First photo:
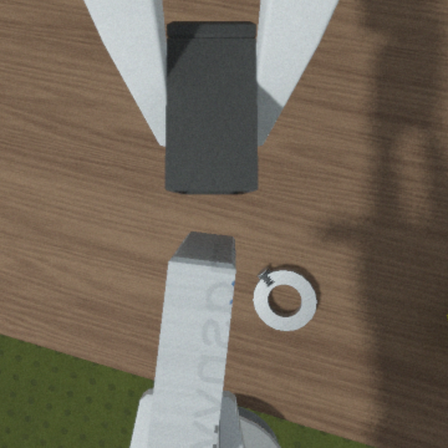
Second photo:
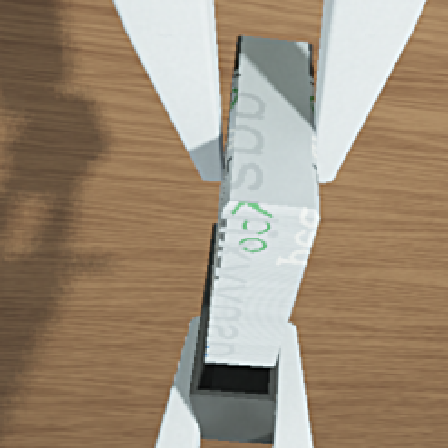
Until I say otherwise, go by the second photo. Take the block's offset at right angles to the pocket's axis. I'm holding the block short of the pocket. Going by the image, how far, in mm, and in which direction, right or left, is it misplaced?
0.8 mm, right
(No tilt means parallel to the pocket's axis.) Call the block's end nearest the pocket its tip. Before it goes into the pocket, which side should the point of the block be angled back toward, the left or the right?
It should be angled back toward the right.
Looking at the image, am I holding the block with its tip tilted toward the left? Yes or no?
Yes
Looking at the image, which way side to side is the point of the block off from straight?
Left
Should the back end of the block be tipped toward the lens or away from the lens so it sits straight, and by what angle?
Toward the lens, 3.6°
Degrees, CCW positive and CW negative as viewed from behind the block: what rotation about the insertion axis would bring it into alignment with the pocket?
-2.6°
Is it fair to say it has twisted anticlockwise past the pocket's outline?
Yes
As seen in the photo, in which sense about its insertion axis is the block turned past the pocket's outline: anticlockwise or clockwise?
anticlockwise
